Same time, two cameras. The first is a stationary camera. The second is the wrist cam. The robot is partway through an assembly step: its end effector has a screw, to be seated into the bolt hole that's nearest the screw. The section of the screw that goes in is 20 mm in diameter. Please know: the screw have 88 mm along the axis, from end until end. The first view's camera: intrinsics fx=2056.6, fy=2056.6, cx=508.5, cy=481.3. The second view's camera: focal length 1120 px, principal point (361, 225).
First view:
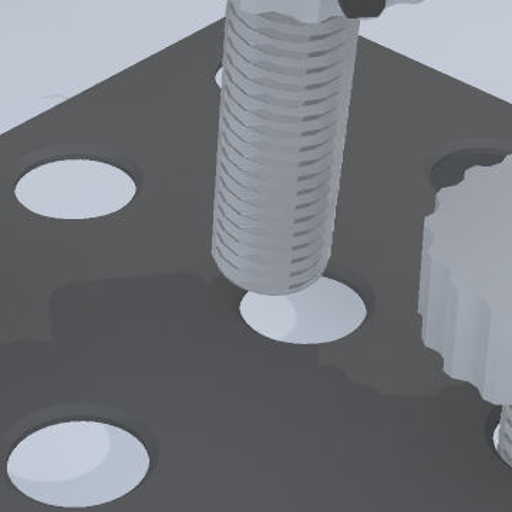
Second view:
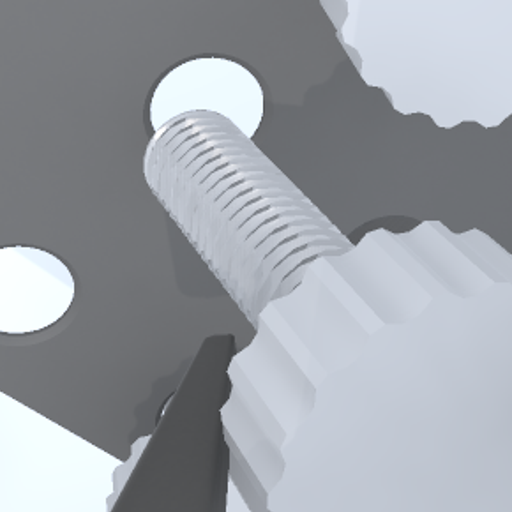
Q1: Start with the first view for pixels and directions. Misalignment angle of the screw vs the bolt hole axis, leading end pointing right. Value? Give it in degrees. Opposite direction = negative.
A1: -3
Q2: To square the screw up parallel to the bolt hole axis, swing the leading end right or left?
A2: right
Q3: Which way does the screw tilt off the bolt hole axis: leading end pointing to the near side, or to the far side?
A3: far side
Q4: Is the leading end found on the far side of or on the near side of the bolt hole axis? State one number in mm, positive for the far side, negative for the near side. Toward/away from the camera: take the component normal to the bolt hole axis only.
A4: 3.4
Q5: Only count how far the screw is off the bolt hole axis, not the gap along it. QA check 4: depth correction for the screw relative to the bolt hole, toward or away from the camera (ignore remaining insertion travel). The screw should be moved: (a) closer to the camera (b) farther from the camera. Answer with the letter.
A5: a
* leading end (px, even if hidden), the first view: (270, 254)
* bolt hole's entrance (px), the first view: (303, 299)
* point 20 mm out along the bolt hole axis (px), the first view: (306, 199)
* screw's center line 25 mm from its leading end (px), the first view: (280, 147)
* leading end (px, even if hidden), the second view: (193, 157)
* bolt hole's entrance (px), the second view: (209, 113)
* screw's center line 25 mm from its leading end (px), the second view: (246, 219)
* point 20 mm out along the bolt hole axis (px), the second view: (225, 164)
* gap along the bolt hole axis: 6.7 mm
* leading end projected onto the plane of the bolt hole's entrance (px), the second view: (188, 140)
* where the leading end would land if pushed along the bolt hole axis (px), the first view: (270, 286)
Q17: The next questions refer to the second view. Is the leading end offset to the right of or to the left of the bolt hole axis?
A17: left
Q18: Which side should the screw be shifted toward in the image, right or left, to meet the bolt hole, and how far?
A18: Right, 5.1 mm
